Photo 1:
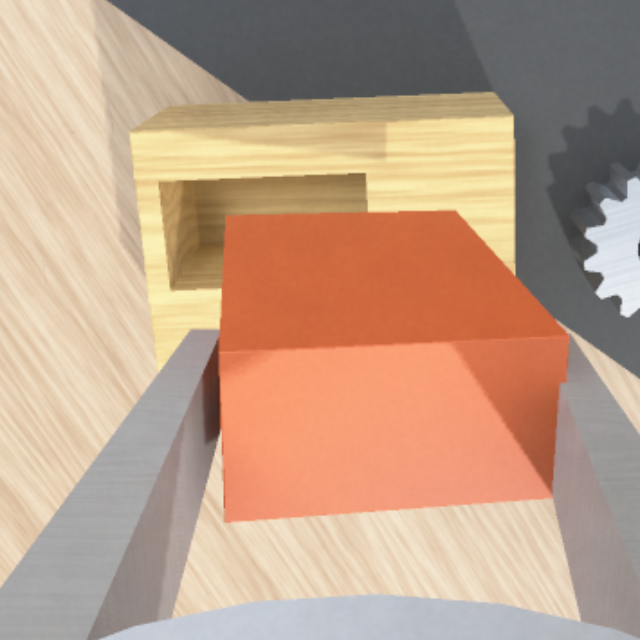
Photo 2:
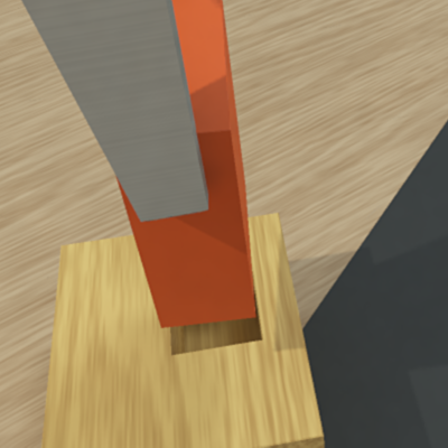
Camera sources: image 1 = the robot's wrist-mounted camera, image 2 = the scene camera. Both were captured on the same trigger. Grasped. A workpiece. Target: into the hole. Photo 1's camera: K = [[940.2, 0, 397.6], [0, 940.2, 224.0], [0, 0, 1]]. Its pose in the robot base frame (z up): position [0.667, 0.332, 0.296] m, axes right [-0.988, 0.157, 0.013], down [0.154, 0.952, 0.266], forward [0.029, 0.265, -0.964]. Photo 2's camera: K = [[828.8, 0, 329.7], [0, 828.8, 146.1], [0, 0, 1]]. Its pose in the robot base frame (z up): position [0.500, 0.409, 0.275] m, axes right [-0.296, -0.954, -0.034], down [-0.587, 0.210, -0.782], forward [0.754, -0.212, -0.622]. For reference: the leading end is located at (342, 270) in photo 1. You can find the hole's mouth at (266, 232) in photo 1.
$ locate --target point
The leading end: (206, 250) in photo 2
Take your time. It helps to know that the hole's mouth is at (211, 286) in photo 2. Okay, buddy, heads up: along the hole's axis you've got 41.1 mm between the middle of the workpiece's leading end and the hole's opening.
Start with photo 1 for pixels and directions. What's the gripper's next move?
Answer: Swing the workpiece's back end 8.1° left and 2.8° farther from the camera, pivoting on its leading end. Turn it 3.3° counterclockwise, as seen from its back end. Move the workpiece 21 mm left and 9 mm farther from the camera. Then push it straight in.
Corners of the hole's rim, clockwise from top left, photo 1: (158, 181), (365, 172), (371, 282), (170, 290)
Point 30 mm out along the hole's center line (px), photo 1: (251, 266)
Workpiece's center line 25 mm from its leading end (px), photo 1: (355, 307)
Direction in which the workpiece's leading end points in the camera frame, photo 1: [-0.16, -0.26, 0.95]
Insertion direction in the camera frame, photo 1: [-0.01, -0.27, 0.96]
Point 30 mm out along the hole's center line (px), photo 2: (200, 227)
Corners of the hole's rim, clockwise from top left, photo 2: (166, 240), (246, 228), (263, 339), (171, 355)
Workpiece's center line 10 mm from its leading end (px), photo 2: (202, 231)
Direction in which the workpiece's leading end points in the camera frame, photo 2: [0.01, 0.68, 0.73]
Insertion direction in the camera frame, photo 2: [0.03, 0.78, 0.62]
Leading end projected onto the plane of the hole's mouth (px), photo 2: (221, 334)
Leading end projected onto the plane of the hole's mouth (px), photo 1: (349, 223)

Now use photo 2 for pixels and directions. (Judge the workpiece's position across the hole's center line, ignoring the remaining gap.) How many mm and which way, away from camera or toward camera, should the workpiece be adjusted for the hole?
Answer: 23 mm away from the camera.

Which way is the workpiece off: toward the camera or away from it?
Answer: Toward the camera, 23 mm.

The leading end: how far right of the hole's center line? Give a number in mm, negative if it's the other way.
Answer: 0
